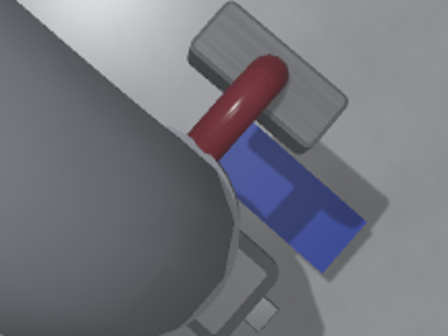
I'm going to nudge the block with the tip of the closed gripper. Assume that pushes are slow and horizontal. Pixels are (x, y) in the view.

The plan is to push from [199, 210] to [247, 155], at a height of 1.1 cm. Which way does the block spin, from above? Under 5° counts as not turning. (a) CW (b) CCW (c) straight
a
